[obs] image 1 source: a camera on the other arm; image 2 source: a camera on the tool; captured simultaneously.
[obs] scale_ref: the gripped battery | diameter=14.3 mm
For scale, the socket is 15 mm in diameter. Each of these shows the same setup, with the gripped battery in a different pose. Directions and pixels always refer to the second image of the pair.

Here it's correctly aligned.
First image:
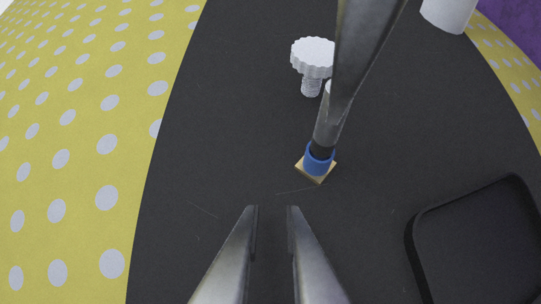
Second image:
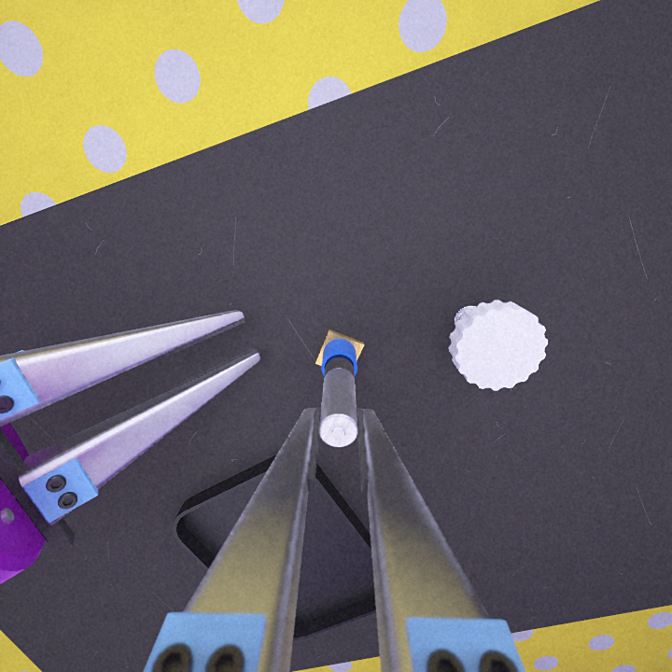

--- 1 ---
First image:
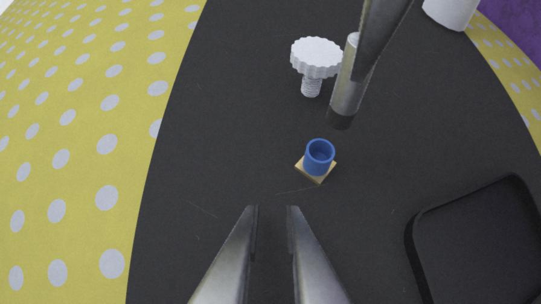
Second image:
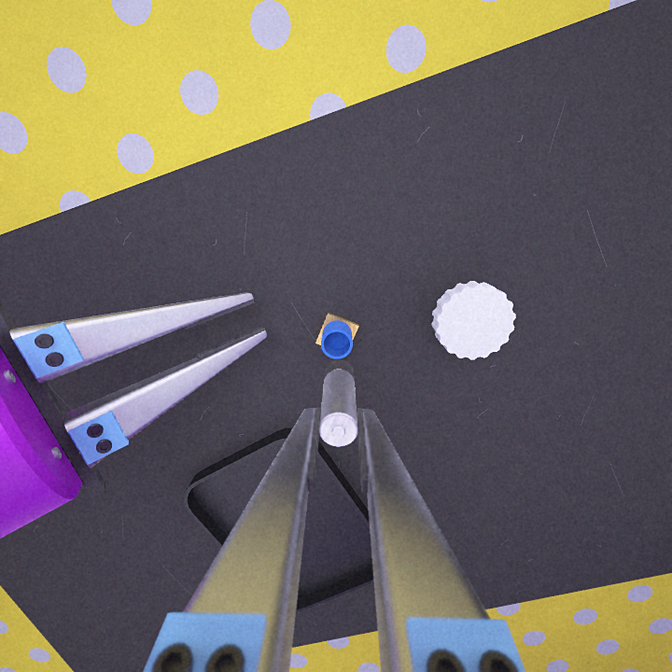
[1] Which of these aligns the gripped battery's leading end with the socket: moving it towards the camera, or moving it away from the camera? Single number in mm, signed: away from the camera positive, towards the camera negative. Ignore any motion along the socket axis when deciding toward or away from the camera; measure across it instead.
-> -4
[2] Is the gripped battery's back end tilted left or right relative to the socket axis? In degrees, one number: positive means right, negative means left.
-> 0

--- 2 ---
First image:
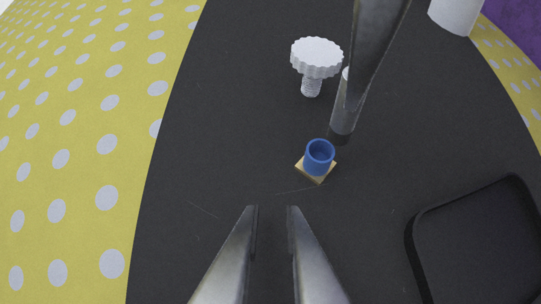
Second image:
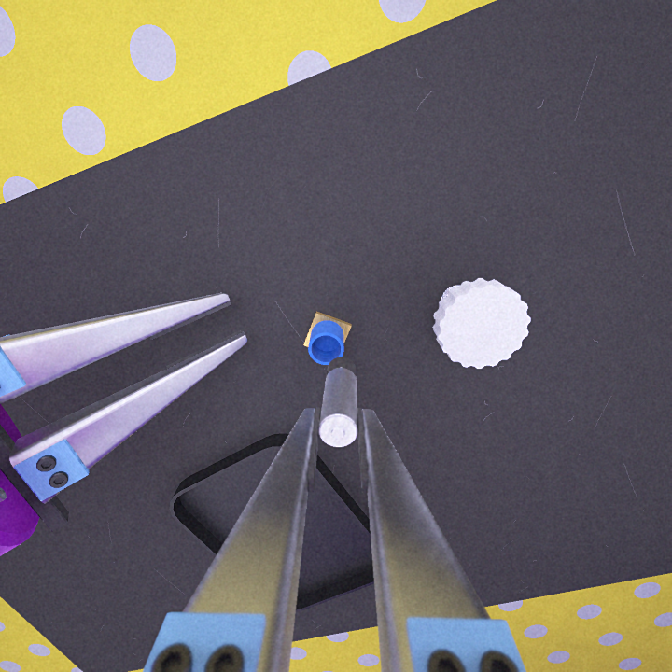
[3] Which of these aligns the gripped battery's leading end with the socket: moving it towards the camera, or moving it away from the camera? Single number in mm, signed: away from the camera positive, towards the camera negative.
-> -7
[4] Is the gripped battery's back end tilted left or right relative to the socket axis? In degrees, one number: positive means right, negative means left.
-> -2

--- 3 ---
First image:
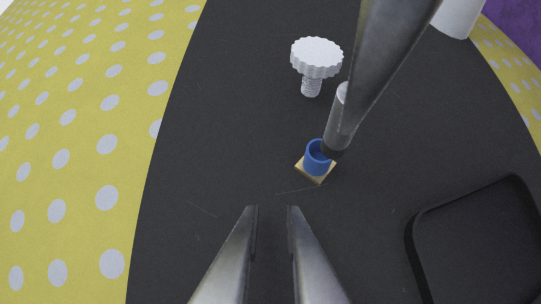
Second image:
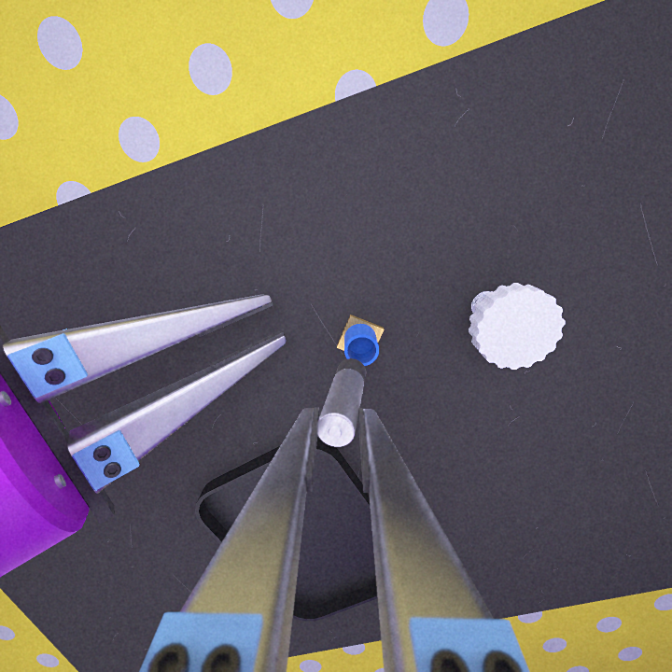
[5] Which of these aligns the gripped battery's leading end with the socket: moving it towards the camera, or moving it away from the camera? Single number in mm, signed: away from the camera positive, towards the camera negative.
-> -5
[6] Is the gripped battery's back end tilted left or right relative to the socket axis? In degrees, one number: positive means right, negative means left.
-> -8

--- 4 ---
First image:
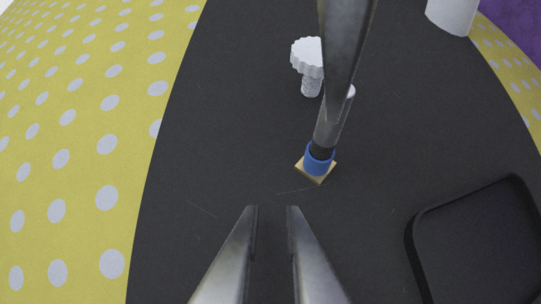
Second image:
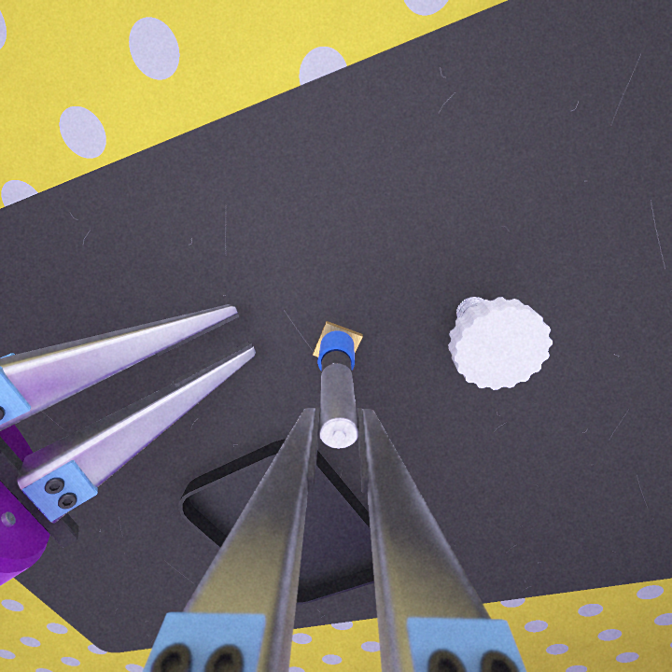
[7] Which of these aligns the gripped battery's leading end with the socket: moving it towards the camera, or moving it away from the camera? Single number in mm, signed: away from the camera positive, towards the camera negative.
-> 0
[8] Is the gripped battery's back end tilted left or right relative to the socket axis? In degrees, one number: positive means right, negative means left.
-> 3
